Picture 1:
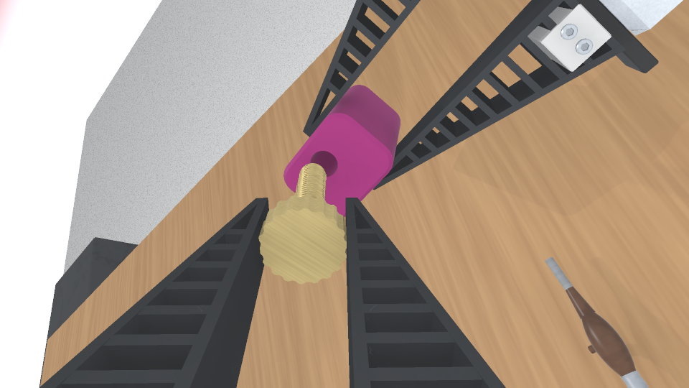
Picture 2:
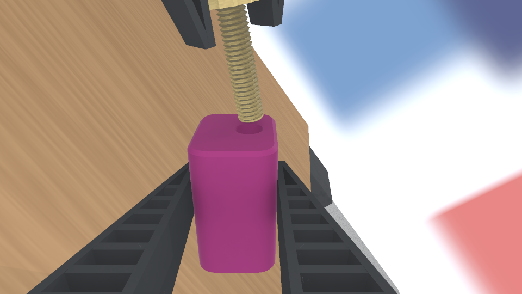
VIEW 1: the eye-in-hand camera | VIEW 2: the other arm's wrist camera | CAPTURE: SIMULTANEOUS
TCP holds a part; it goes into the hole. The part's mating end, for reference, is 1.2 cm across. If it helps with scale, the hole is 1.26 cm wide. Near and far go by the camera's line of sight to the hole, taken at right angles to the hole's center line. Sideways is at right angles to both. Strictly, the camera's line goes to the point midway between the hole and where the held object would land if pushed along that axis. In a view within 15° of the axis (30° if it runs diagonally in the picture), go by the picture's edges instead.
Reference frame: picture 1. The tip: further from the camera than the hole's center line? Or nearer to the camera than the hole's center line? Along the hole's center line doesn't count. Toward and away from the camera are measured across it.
Further
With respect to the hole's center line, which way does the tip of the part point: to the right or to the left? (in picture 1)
Left
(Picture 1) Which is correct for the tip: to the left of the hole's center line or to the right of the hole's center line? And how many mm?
Left, 2 mm
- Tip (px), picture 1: (312, 174)
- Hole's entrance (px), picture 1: (323, 164)
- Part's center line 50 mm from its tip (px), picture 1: (305, 234)
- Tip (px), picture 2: (251, 117)
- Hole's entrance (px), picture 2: (249, 128)
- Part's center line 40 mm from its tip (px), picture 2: (234, 25)
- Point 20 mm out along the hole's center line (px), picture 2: (248, 84)
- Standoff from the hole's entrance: 3 mm
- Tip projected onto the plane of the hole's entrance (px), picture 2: (251, 123)
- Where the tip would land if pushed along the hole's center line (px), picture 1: (314, 172)
